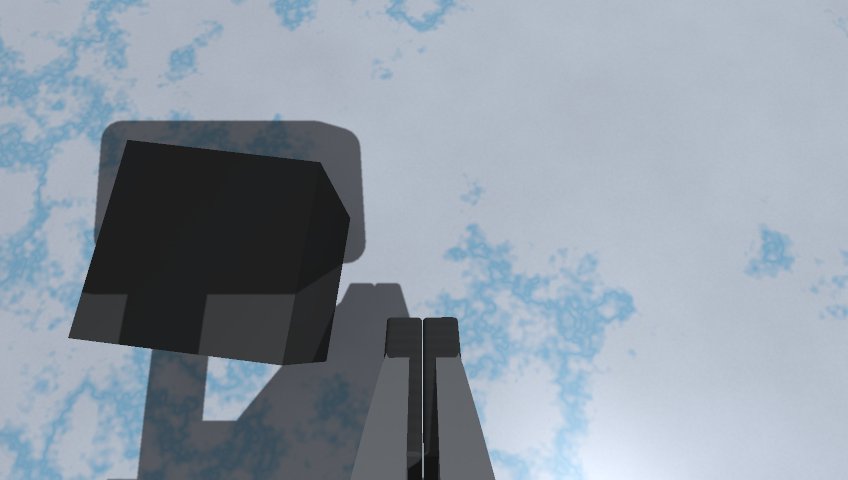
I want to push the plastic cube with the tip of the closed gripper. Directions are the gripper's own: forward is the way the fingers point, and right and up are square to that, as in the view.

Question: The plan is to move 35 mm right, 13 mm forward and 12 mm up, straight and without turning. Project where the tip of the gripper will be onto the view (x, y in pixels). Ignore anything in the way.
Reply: (575, 269)

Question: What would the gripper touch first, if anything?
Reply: Nothing

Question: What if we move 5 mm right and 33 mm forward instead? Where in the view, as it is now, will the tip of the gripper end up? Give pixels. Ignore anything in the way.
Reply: (439, 258)

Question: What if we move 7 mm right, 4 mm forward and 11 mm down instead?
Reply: (449, 366)
